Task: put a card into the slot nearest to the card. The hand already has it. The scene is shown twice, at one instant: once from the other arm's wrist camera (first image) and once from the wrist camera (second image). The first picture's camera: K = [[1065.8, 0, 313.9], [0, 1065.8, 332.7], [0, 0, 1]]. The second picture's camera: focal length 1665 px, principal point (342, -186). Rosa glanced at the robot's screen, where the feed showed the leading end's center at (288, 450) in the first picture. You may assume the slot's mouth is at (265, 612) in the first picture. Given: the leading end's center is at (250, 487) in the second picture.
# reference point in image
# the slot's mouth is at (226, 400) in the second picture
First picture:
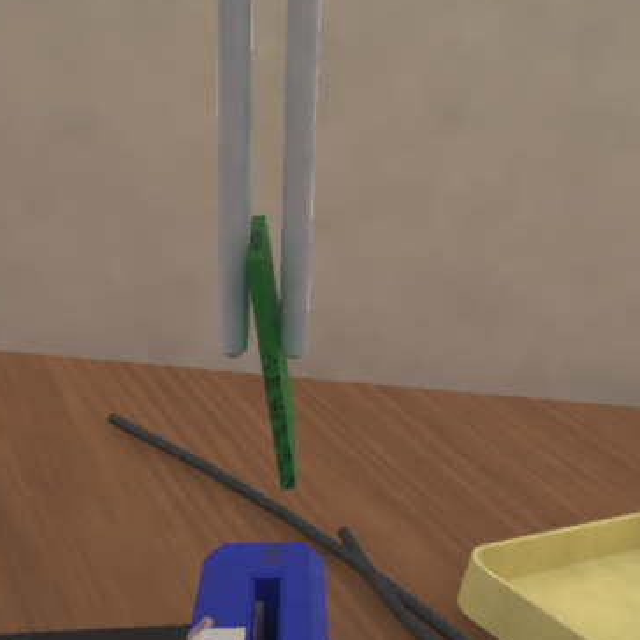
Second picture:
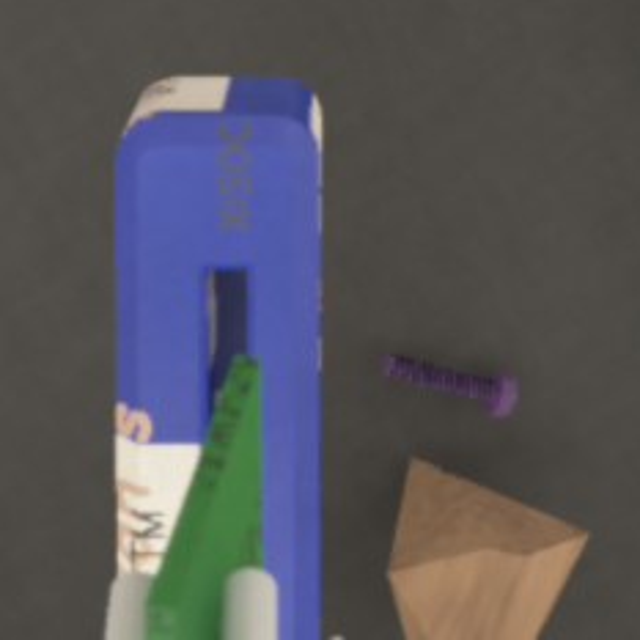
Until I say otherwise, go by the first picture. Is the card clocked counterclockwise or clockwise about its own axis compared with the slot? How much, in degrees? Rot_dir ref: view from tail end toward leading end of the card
0°
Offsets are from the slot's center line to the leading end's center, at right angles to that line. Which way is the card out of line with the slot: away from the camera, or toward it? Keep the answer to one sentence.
It is out of line away from the camera.
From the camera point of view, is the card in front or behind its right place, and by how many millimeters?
Behind, 2.8 mm
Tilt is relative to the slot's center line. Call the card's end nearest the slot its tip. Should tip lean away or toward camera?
toward
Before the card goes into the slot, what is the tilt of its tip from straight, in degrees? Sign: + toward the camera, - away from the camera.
-7°
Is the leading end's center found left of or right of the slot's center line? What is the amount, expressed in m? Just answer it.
Right, 0.0036 m
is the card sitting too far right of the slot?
yes
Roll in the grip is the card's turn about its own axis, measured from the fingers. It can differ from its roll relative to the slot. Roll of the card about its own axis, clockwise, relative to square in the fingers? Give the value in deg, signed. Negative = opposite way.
-1
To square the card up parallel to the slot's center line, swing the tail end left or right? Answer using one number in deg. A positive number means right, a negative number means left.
7
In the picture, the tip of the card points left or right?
right
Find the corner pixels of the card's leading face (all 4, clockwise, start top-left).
(281, 418), (295, 416), (296, 488), (280, 490)
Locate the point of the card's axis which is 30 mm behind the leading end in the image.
(258, 249)
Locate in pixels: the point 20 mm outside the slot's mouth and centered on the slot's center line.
(263, 482)
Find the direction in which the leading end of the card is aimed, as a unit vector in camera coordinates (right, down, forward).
[0.13, 0.94, 0.33]
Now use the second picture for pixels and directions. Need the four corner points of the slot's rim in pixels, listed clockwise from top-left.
(206, 271), (246, 271), (246, 527), (207, 527)
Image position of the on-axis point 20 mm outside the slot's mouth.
(211, 498)
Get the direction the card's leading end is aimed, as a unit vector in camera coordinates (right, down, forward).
[0.12, -0.19, 0.97]
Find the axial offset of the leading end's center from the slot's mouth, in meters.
0.0236 m
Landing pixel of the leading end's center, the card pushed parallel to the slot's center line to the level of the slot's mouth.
(262, 372)
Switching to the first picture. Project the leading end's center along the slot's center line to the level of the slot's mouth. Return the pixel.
(289, 603)
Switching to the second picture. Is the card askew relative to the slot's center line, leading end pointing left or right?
Right
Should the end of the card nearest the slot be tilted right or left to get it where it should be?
left
